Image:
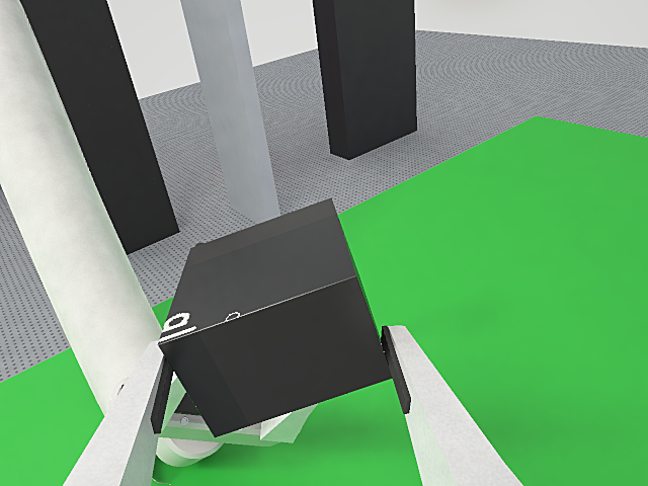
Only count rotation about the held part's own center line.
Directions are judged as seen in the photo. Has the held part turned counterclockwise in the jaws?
yes

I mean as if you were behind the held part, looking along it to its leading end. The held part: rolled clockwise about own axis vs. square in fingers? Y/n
no

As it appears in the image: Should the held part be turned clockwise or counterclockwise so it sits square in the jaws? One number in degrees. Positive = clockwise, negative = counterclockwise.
19
